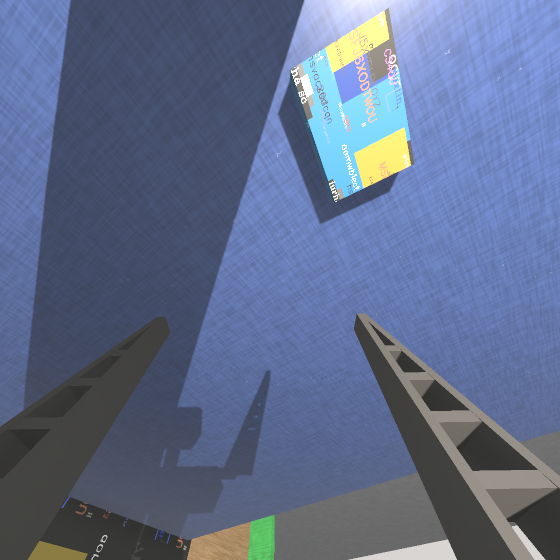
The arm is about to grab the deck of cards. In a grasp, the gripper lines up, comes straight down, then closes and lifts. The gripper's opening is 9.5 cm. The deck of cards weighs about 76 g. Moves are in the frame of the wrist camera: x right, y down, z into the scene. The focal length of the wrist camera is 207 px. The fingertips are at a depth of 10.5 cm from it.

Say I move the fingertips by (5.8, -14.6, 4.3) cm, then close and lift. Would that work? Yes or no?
Yes

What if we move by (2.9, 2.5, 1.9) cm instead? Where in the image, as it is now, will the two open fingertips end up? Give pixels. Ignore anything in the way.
(233, 359) and (391, 357)
